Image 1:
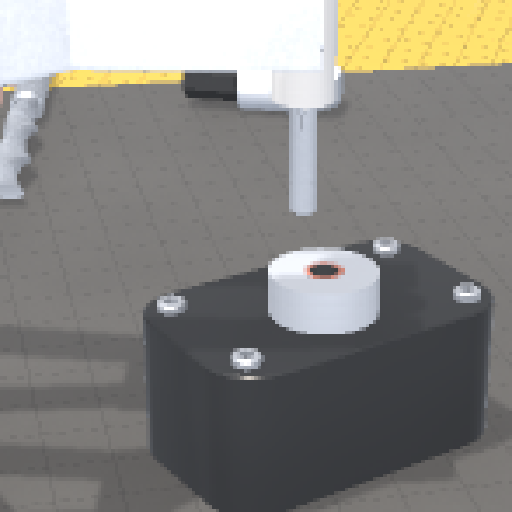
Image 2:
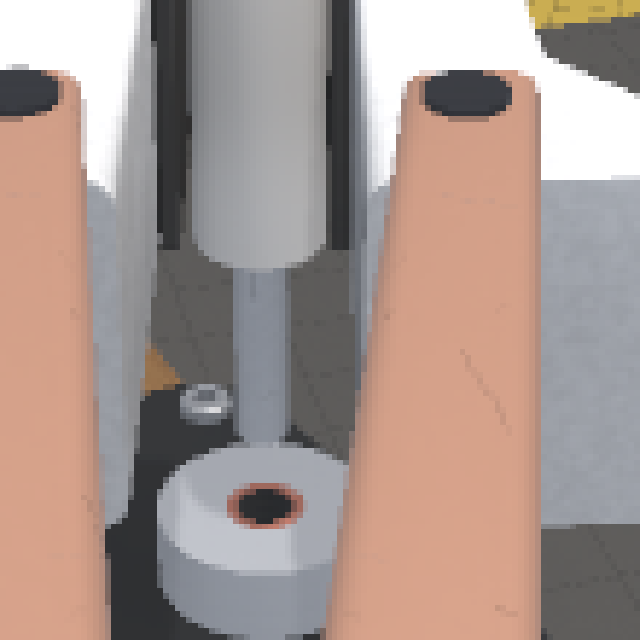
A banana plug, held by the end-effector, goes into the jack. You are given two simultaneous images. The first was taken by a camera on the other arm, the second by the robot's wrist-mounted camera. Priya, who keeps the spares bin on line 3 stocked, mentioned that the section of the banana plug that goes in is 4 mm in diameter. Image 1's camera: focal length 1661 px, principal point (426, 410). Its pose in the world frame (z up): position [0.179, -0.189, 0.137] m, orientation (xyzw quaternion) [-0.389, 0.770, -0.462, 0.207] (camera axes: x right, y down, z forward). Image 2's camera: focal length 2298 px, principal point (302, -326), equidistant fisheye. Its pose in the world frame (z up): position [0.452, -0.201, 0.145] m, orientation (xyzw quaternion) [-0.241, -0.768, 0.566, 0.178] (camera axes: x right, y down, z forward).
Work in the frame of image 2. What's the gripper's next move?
Shift the banana plug 3 mm farther from the camera. Then slide it straight in.
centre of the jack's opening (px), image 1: (324, 270)
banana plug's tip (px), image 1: (303, 212)
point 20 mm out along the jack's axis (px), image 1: (325, 147)
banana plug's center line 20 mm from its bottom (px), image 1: (303, 84)
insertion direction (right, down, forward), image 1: [-0.04, 0.87, 0.49]
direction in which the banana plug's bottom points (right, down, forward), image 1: [-0.04, 0.87, 0.49]
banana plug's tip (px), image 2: (262, 435)
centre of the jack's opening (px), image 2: (265, 506)
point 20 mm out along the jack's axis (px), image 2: (263, 296)
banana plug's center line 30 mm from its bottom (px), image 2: (258, 88)
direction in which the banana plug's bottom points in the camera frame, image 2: [0.00, 0.96, 0.30]
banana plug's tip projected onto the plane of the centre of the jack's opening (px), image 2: (263, 531)
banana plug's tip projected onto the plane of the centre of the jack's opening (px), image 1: (302, 270)
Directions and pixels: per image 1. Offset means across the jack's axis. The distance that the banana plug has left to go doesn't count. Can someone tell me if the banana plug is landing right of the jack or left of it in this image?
It's landing left of it.
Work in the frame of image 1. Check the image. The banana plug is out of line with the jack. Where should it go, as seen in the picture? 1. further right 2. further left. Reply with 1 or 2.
1
